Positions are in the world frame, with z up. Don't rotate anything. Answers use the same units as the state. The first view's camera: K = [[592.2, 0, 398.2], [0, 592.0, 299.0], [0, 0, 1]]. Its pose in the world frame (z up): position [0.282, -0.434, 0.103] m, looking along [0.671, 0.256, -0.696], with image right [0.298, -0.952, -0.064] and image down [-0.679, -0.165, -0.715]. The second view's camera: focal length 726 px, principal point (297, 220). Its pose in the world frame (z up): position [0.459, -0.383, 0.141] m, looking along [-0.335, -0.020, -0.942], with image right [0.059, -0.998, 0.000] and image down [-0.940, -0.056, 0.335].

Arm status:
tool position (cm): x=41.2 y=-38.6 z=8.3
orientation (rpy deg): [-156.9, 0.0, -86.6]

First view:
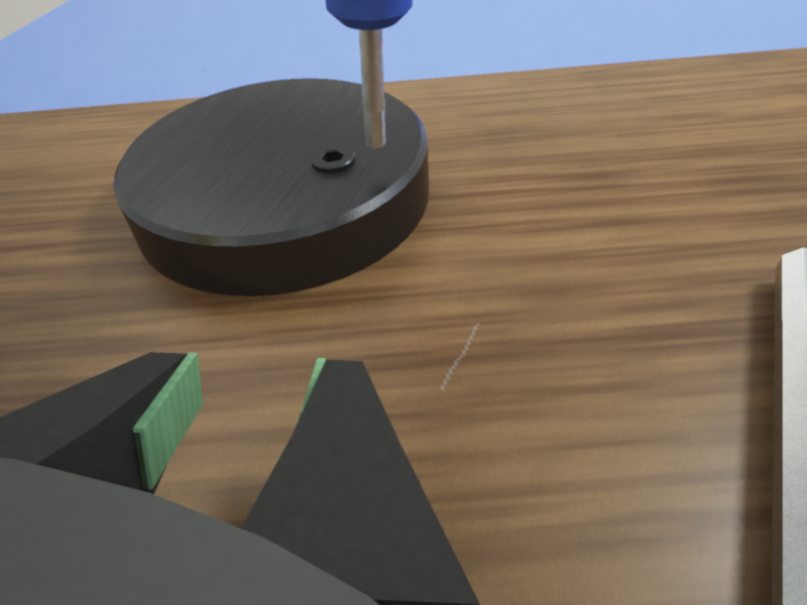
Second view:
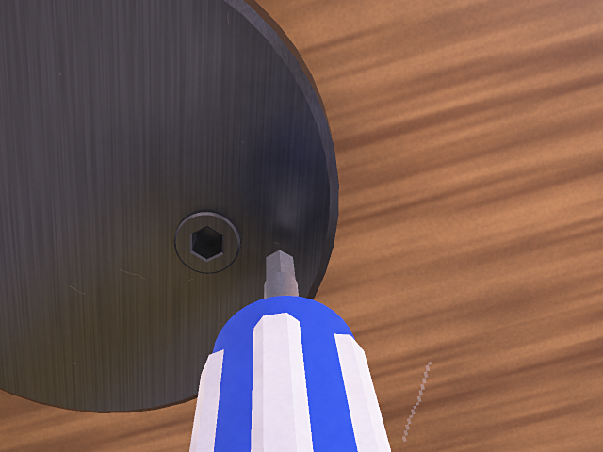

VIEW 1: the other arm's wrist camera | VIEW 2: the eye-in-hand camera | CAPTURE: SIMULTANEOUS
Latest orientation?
[-156.9, 0.0, -86.6]
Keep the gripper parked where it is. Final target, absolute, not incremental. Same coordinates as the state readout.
x=41.2 y=-38.6 z=8.3
